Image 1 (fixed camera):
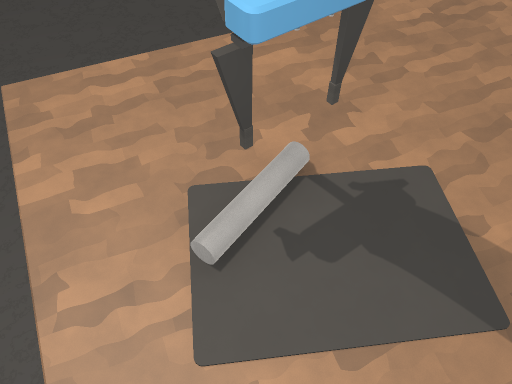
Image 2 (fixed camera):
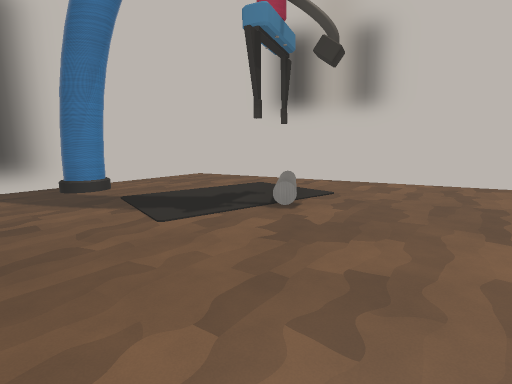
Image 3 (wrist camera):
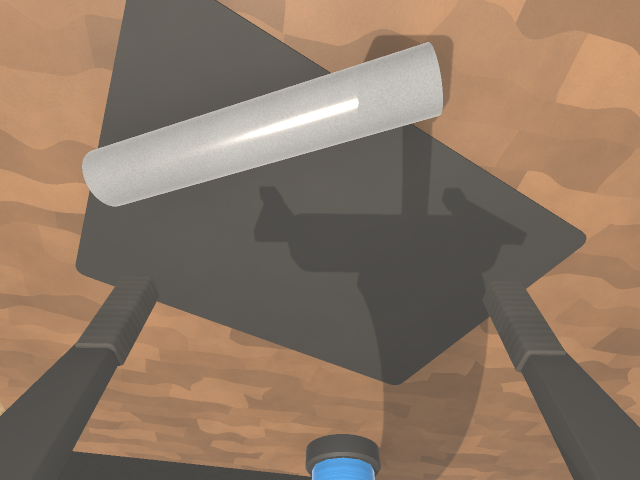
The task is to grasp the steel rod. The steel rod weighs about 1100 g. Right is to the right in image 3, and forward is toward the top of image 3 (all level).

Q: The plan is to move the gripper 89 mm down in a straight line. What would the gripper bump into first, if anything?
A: The steel rod
